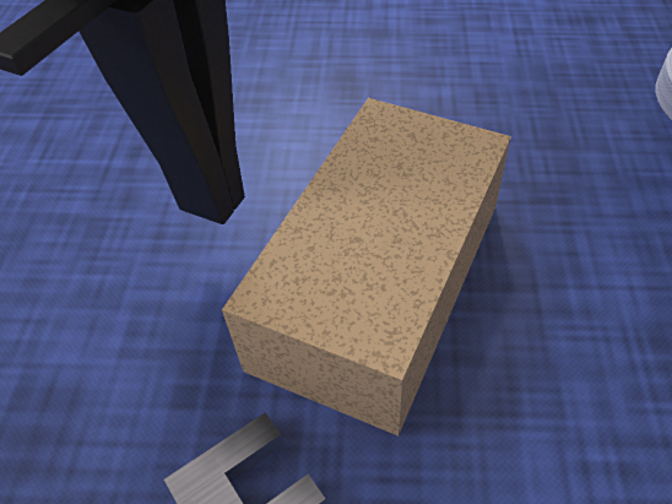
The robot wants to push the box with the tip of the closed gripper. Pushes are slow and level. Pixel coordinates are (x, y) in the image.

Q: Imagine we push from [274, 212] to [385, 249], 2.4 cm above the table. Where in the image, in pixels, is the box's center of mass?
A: [381, 249]

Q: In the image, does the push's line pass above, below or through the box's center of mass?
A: Through it

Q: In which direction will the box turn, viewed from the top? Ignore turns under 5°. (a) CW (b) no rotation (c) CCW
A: b
